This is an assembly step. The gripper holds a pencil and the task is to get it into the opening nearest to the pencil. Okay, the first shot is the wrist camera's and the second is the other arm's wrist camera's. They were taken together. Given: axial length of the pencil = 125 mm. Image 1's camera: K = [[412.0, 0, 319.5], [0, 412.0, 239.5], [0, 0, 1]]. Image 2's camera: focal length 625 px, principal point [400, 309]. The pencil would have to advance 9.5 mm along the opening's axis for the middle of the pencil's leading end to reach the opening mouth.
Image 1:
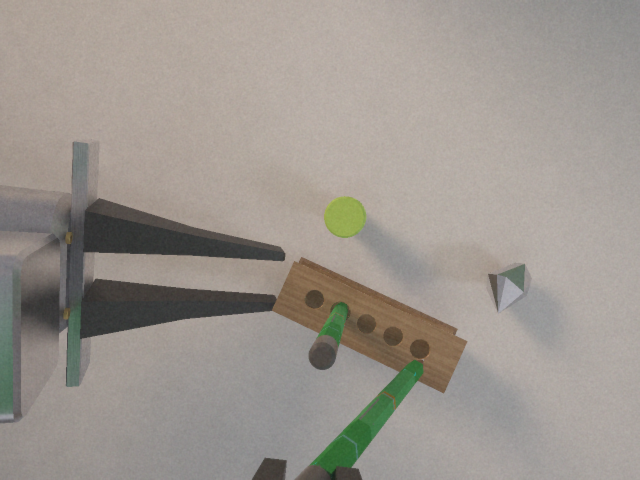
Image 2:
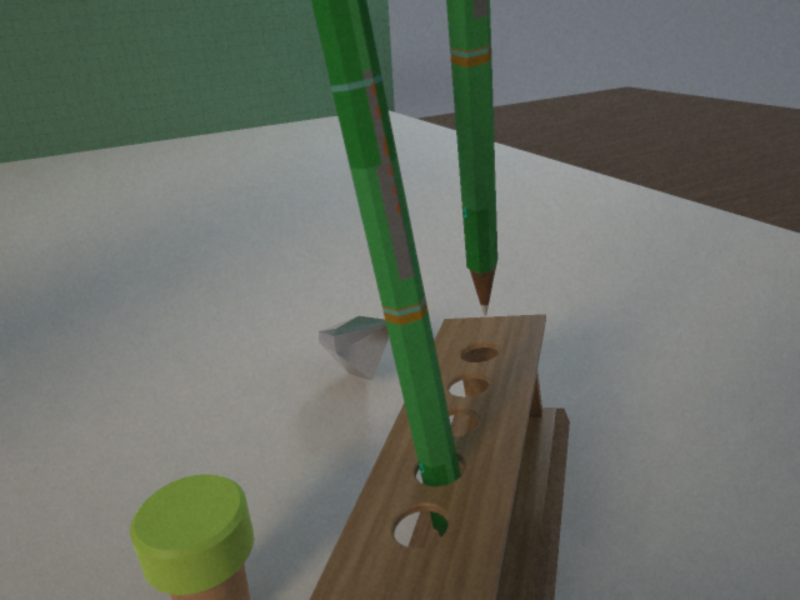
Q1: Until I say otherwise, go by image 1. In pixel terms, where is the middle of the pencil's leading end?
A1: [422, 359]

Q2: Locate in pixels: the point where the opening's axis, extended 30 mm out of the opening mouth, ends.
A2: [430, 365]

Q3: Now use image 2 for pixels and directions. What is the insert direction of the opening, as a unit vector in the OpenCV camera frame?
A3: [0.19, 0.89, 0.41]

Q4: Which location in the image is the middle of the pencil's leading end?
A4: [485, 314]

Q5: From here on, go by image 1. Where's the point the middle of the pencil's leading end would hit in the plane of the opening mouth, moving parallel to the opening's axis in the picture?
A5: [420, 355]

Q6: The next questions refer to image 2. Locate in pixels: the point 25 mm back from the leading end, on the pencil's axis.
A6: [480, 229]

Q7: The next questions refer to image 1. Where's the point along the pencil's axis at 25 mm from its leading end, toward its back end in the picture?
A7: [410, 373]

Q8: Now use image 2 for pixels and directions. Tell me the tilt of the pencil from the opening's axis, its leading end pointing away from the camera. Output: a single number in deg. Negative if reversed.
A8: 19

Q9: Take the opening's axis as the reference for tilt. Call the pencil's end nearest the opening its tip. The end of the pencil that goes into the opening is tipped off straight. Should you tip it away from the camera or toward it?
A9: toward

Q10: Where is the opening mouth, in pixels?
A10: [479, 351]

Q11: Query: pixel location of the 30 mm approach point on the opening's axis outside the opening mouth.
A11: [460, 235]

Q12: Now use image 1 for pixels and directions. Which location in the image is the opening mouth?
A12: [420, 349]

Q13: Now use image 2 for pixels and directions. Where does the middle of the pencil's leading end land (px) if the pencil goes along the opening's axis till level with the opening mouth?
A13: [490, 349]

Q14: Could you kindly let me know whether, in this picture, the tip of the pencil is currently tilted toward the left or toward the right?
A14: The tip is tilted toward the left.

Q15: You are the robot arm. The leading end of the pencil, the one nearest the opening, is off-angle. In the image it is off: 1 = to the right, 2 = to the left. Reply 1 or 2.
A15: 2
